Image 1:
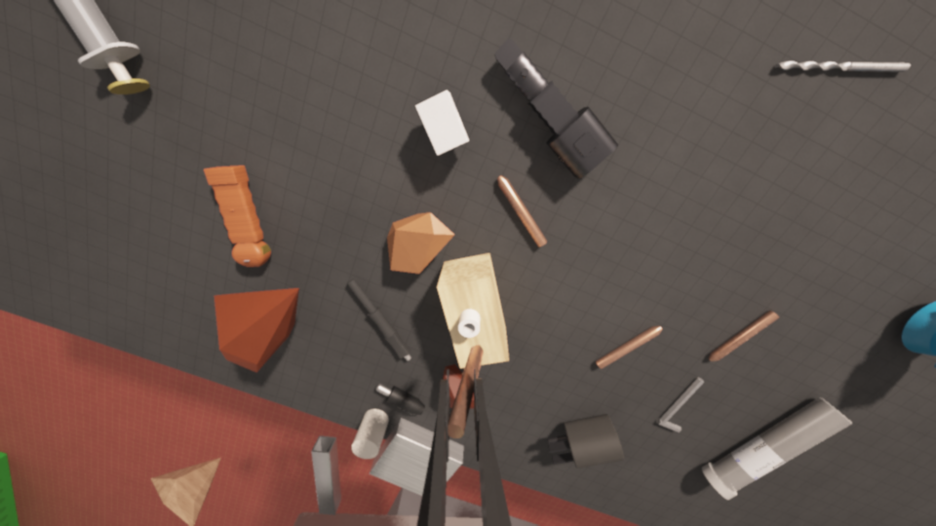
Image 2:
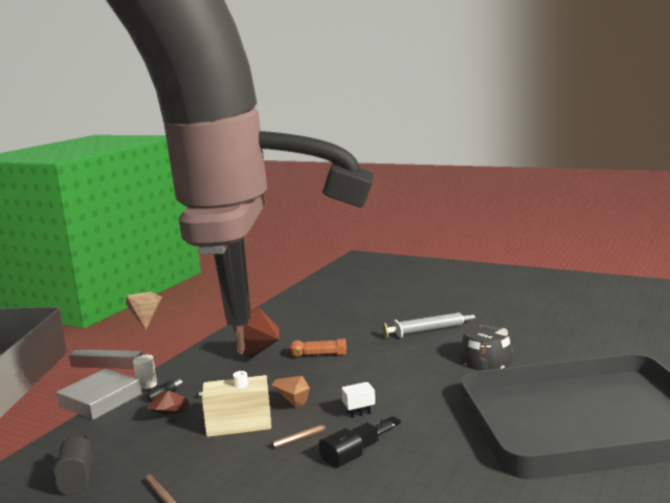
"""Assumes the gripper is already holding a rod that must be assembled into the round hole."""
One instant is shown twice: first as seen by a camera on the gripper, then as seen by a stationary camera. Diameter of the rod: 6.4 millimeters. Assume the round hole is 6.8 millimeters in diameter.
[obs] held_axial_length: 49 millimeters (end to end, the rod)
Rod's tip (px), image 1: (478, 346)
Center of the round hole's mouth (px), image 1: (469, 328)
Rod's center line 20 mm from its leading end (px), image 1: (470, 374)
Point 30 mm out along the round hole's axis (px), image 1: (466, 365)
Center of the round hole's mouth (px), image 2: (239, 374)
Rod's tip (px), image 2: (241, 353)
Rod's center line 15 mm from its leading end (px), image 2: (240, 336)
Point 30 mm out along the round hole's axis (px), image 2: (236, 342)
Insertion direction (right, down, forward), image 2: [0.06, 0.96, 0.27]
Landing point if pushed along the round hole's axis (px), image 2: (243, 376)
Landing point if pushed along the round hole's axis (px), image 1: (478, 321)
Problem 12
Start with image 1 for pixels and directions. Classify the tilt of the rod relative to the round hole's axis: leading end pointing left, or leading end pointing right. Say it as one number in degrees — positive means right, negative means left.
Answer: +8.6
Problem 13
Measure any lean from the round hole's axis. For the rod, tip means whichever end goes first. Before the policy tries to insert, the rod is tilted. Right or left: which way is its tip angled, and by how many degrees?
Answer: Right, 8.6 degrees
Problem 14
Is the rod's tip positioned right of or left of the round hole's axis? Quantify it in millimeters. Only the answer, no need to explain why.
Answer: 5 mm right
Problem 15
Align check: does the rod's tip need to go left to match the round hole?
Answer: Yes
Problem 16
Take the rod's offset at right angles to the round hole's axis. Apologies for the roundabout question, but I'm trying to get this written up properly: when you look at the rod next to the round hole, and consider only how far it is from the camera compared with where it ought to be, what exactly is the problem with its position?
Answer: It's too close to the camera
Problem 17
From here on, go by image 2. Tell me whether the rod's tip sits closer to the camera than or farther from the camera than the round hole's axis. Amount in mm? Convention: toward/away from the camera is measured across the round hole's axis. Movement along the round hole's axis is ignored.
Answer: 6 mm closer
